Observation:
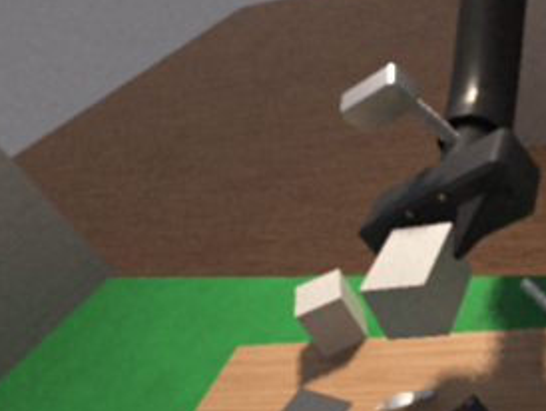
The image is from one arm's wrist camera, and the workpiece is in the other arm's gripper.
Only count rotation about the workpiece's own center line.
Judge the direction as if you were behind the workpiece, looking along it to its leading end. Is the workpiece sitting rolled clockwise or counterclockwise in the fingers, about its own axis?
counterclockwise

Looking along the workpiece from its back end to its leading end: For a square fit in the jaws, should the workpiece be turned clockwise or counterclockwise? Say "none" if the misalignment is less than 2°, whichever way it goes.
clockwise

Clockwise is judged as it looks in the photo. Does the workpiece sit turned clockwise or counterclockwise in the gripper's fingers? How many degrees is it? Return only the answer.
clockwise, 17.2°

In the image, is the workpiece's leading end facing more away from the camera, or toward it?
toward

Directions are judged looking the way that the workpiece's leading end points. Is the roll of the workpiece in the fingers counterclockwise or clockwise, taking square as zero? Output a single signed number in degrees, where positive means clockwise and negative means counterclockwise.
-17.2
